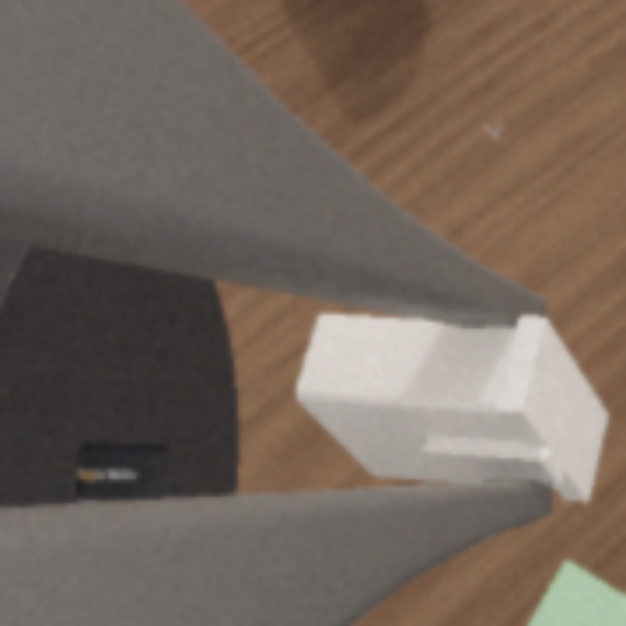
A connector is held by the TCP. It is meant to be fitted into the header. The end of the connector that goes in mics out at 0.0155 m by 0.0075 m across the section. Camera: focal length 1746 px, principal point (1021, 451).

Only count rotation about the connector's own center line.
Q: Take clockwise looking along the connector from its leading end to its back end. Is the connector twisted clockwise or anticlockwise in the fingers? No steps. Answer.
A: anticlockwise
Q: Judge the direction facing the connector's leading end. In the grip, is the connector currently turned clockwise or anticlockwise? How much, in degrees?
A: 25° anticlockwise
